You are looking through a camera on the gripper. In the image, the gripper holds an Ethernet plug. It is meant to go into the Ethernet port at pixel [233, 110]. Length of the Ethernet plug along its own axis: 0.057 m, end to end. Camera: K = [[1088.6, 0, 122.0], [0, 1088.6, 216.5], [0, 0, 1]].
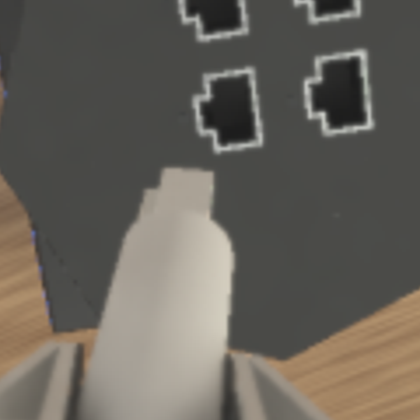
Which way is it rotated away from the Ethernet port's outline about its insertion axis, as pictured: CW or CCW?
CW
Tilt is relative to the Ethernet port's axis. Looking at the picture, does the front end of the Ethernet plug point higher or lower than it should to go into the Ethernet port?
higher
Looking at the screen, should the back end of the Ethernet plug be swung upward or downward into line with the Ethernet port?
upward
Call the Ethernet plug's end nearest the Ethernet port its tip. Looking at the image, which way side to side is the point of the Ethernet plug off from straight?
Right
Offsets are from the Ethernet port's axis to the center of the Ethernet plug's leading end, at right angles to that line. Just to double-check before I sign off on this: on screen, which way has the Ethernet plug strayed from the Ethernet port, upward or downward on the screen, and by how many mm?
Downward, 5.1 mm
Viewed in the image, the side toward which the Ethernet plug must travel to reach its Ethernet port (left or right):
Right
